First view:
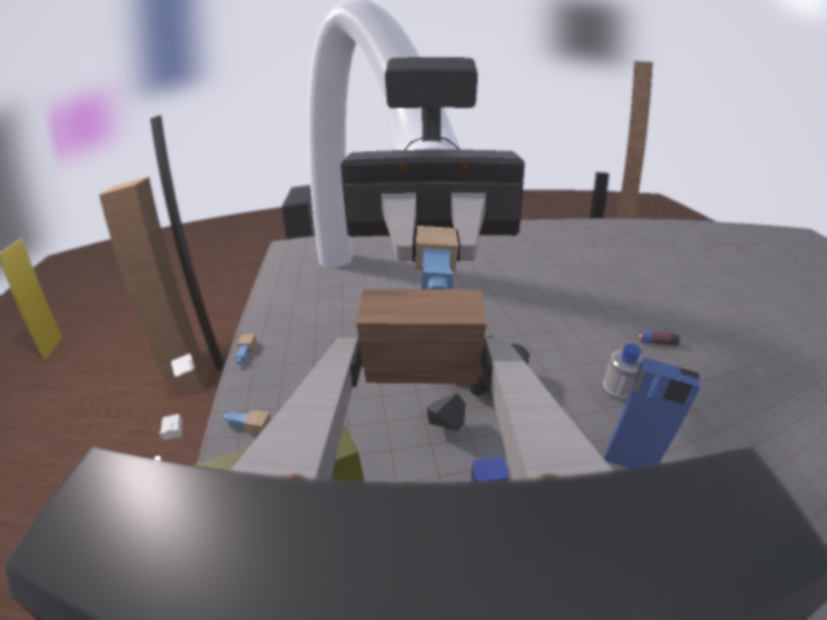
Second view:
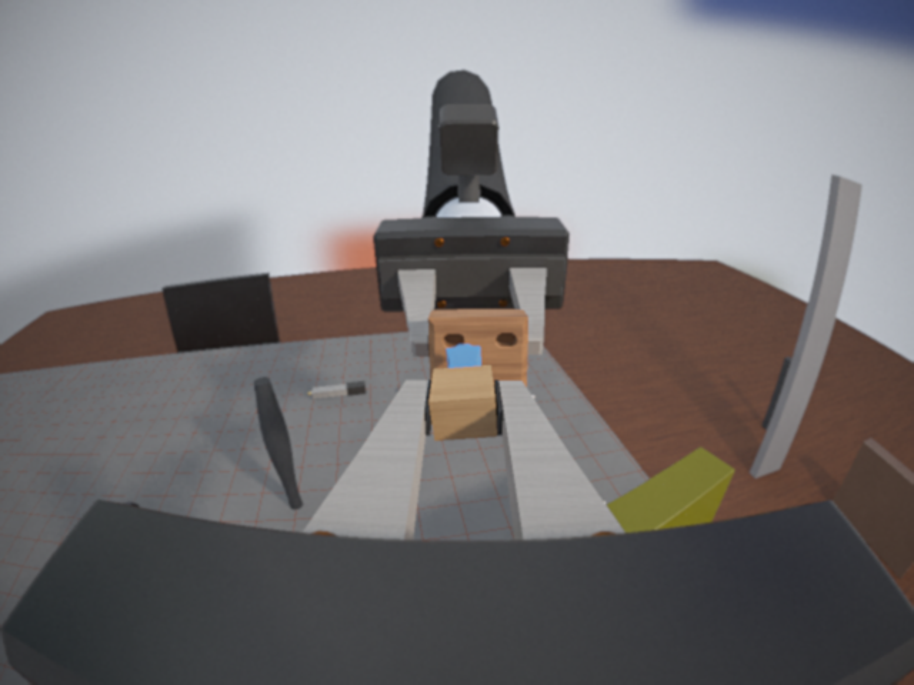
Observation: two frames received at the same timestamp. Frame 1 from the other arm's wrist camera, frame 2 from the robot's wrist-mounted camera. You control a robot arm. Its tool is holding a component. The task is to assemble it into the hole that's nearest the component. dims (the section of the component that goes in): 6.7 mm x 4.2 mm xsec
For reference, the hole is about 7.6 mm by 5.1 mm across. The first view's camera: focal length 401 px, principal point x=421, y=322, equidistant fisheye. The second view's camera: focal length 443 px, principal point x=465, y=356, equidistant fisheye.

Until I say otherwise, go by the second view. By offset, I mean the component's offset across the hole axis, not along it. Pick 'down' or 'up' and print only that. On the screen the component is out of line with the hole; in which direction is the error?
down

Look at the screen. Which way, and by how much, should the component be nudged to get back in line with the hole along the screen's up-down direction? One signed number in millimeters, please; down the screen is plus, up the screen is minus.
-1.1 mm

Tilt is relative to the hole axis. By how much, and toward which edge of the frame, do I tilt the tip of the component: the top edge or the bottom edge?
8° toward the bottom edge

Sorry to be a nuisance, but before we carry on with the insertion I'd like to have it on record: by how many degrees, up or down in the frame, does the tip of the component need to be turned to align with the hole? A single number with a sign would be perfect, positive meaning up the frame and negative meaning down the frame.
-8°
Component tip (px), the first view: x=437, y=291
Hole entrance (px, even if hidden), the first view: x=449, y=304
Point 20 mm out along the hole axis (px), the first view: x=447, y=268
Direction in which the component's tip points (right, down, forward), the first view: [-0.01, 0.57, -0.82]
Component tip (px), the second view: x=463, y=349
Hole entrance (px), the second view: x=453, y=340
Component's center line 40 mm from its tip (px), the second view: x=463, y=411
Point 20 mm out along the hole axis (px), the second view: x=451, y=356
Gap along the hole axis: 8.1 mm
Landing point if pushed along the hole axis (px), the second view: x=464, y=343
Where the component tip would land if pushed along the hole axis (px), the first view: x=438, y=307

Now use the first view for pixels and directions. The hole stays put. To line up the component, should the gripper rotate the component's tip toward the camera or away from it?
Rotate the tip 8° away from the camera.

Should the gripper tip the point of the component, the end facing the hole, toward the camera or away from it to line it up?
Away from it
